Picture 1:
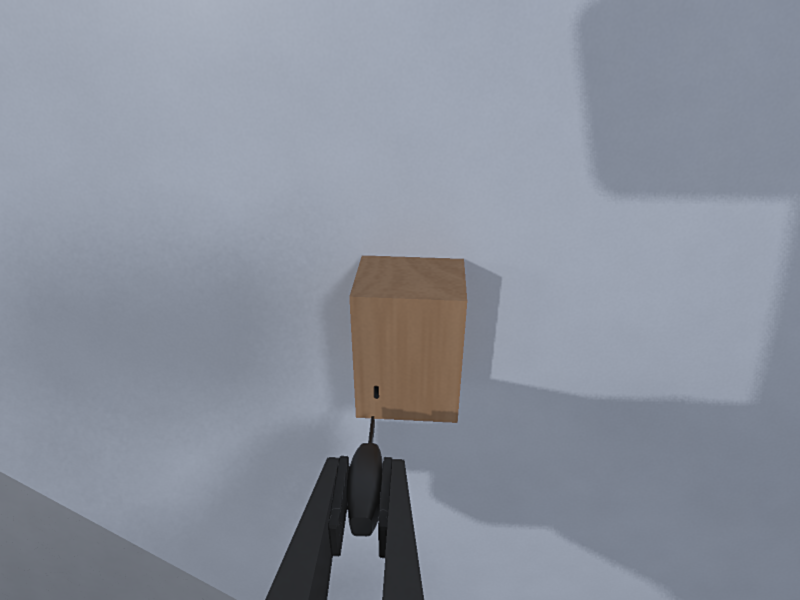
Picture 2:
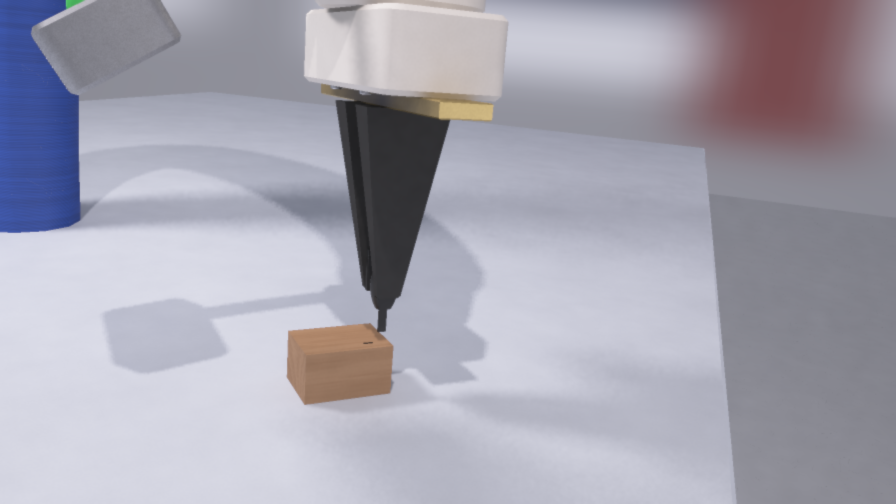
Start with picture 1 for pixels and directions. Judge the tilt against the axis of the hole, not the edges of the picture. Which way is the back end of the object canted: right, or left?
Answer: It's canted right.

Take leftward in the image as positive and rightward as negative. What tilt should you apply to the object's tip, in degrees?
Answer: -2.0°

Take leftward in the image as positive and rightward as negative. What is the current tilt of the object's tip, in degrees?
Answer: 2.0°

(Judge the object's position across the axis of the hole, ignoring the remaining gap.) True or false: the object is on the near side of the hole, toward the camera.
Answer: False

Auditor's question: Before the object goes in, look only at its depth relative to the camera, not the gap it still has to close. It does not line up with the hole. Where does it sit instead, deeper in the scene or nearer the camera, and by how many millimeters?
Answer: Deeper in the scene, 6 mm

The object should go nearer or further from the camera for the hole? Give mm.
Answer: Nearer, 6 mm.
